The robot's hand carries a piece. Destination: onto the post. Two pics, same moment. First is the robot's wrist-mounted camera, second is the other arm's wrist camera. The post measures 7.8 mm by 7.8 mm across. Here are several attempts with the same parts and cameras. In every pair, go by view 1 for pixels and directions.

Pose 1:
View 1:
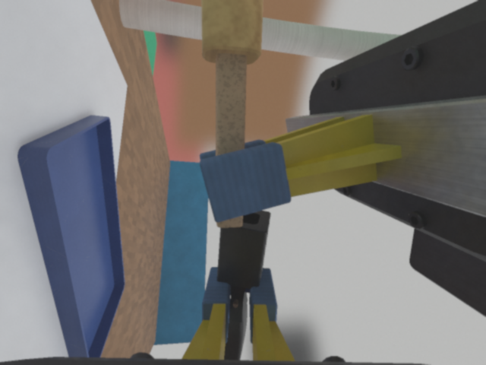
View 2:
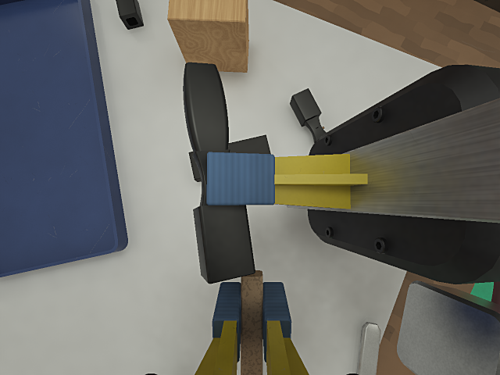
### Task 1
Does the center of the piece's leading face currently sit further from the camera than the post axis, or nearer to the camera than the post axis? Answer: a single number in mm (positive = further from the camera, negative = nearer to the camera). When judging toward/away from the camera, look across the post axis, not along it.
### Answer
9.4
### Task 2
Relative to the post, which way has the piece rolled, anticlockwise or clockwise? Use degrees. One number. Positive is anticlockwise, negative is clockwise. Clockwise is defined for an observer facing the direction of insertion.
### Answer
20
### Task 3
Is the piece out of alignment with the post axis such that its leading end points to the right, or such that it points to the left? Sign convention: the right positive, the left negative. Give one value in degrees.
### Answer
4
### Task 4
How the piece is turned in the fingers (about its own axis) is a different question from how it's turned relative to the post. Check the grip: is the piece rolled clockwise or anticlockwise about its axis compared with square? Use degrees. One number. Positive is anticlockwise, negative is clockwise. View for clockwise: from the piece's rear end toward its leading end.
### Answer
10
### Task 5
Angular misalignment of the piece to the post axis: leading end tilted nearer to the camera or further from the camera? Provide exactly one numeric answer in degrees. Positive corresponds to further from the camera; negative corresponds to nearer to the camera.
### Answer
-8

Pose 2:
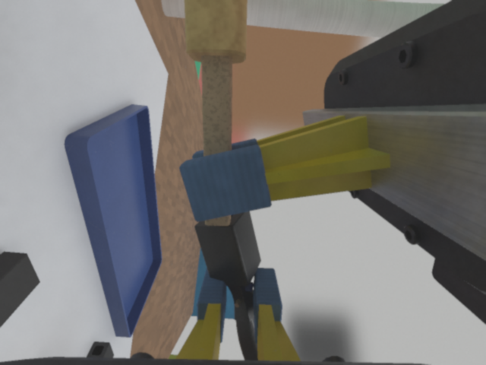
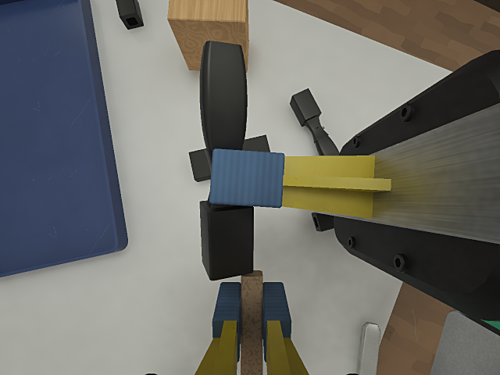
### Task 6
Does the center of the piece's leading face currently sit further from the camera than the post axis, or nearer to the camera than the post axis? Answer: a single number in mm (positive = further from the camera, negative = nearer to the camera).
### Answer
9.1
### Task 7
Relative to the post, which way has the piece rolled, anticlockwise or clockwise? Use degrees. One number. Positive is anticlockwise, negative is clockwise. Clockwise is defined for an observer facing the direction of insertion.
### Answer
22
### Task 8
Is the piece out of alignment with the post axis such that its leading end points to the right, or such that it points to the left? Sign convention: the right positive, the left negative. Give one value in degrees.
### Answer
-14
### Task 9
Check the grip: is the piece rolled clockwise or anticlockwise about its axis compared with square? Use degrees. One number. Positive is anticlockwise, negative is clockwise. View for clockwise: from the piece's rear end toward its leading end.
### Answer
22
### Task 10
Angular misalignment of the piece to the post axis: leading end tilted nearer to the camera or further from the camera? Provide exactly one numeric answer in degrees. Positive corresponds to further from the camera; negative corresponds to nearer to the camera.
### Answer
1

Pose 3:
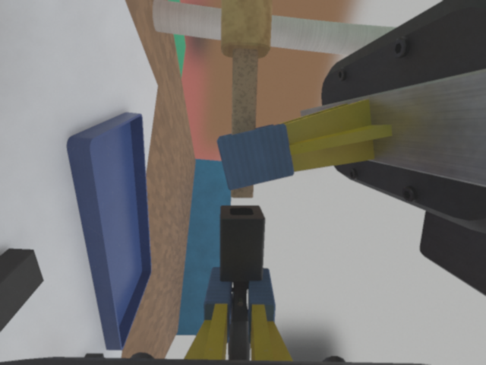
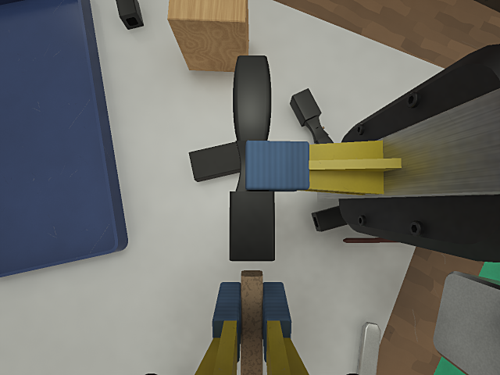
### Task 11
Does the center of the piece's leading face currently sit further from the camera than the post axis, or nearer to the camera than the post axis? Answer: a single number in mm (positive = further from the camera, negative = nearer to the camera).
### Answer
-0.1
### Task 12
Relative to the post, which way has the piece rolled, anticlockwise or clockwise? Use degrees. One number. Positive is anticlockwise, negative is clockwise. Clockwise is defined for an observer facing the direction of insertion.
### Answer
0
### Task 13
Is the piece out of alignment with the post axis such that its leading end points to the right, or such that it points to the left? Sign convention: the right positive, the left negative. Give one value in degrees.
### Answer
0
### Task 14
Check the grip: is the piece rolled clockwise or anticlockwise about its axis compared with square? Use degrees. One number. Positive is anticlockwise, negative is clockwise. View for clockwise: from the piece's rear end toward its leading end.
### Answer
-4
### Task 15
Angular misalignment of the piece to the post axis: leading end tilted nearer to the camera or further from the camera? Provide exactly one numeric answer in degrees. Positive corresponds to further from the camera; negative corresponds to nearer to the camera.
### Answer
0
